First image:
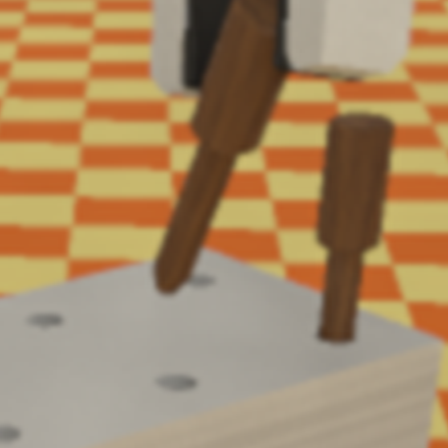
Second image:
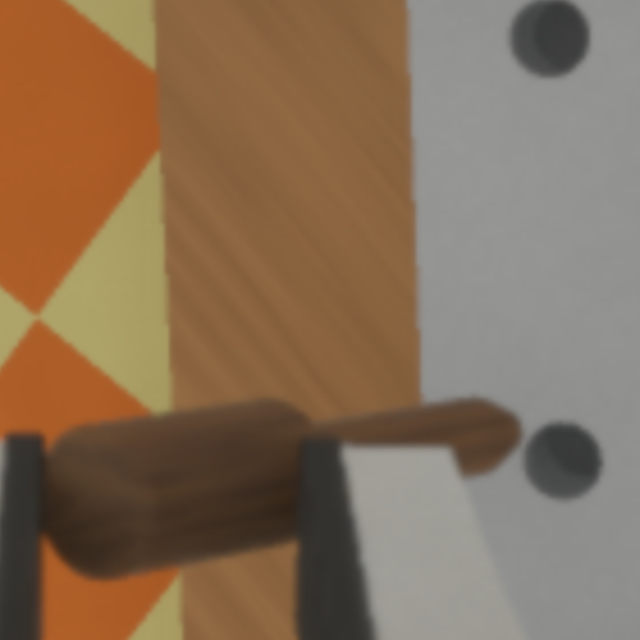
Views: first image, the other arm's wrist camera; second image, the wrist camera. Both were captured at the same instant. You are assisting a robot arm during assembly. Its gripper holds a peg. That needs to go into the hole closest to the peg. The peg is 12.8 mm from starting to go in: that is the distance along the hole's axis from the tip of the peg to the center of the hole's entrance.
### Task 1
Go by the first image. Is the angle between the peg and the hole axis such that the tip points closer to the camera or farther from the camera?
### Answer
Farther
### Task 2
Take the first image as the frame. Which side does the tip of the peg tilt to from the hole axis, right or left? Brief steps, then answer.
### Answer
Tip at (165, 288)
30 mm back along its center line: (252, 61)
If it were straight, that would be at (183, 12)
The difference has a component of 71.0 px right
At about 9.76 px/mm, that's 71.0 / 9.76 = 7.3 mm
Its tail end leans asin(7.3 / 30) = 14° that way, so its tip points left
Final answer: Left
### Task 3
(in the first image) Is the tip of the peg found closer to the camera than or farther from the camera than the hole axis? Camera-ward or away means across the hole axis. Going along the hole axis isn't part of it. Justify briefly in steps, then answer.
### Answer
The first image: tip at (165, 288), hole at (176, 382)
The second image: tip at (503, 431), hole at (562, 461)
Let g be the gap along the axis, d the offset away from the first image's camera, and s the offset to the right in the first image
s ≈ -2.0 mm
In the first image it looks 10.6 mm out along the axis: 0.93 g + 0.37 d = 10.6
In the second image it looks -3.6 mm across the axis (down is positive): 1.0 d + 0.07 s = -3.6
Solving: g = 12.8 mm, d = -3.5 mm
Final answer: Closer
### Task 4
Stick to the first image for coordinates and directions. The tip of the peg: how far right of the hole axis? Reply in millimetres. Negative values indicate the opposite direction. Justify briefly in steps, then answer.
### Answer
Tip at (165, 288), hole at (176, 382)
Gap along the axis ≈ 12.8 mm
Pushed straight in, it lands at (158, 392)
Its miss has a component of 17.2 px left
Scale that way ≈ 8.48 px/mm
Offset = 17.2 / 8.48 = 2.0 mm
Final answer: -2.0
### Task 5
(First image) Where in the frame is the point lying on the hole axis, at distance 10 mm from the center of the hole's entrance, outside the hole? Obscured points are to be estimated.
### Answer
(182, 301)
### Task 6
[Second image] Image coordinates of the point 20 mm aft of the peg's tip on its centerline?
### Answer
(289, 468)
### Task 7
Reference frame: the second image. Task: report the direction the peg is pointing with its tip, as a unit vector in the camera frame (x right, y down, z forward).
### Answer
[0.68, -0.08, 0.73]
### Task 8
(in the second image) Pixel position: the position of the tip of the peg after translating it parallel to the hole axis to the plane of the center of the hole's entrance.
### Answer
(540, 400)
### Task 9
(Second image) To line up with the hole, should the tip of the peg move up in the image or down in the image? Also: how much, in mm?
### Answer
3.7 mm down
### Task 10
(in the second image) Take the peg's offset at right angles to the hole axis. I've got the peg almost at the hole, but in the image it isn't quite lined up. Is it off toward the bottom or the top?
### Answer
top
